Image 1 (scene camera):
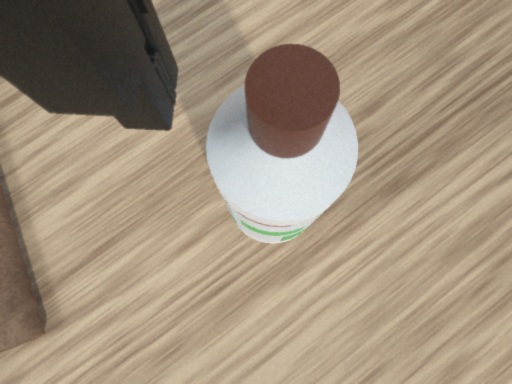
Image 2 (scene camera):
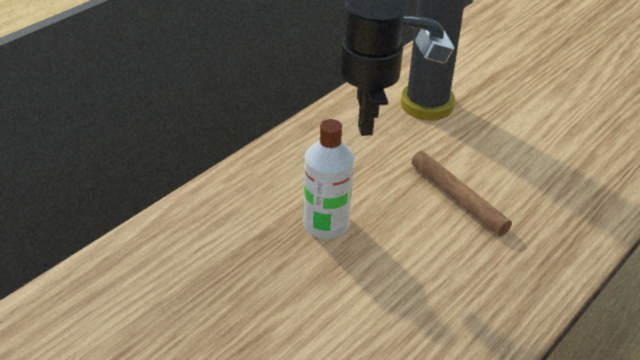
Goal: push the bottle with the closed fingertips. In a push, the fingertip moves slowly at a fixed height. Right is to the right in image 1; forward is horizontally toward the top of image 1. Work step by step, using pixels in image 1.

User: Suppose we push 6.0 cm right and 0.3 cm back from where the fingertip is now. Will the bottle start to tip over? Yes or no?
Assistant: Center of mass: [276, 175]
Path: [152, 98] to [337, 107]
The push is 15.8 cm up, and the edge of the base is 3.2 cm past the center of mass.
Tipping takes table friction over about 0.2, and most tables have more.
Answer: Yes
